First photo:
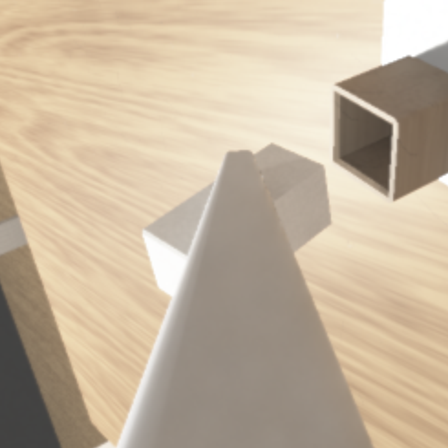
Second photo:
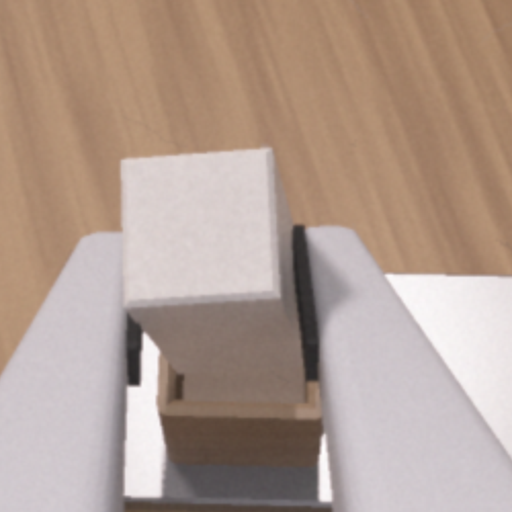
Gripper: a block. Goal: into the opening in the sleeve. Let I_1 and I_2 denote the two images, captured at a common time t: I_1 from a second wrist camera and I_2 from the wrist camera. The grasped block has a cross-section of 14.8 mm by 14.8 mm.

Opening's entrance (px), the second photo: x=242, y=336
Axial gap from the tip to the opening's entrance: 19 mm
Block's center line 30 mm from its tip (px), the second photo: x=205, y=241
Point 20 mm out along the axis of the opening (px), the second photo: x=240, y=277
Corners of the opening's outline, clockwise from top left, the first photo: x=336, y=95, x=390, y=126, x=385, y=192, x=335, y=159
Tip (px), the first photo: x=303, y=181
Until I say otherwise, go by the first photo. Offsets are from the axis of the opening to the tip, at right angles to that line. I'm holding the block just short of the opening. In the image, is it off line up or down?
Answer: down
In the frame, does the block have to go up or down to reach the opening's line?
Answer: It has to go up in the frame.
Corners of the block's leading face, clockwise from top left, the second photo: x=179, y=256, x=293, y=248, x=300, y=361, x=183, y=369
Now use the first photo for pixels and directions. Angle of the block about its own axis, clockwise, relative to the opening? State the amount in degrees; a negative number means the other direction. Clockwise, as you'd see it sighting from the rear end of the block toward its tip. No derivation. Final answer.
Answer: -3
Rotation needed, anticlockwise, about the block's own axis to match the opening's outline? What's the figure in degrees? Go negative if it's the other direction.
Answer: -3
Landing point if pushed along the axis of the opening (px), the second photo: x=241, y=361
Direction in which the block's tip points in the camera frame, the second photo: [0.12, 0.28, 0.95]
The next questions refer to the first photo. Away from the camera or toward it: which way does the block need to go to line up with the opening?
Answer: away
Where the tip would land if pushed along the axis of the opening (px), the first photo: x=371, y=150
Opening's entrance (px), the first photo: x=361, y=143
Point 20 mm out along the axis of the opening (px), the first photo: x=289, y=176
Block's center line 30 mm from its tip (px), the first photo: x=195, y=259
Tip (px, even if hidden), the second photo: x=239, y=308
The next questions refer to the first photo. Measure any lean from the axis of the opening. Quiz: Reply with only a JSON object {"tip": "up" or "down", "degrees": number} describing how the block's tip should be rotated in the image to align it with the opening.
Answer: {"tip": "down", "degrees": 9}
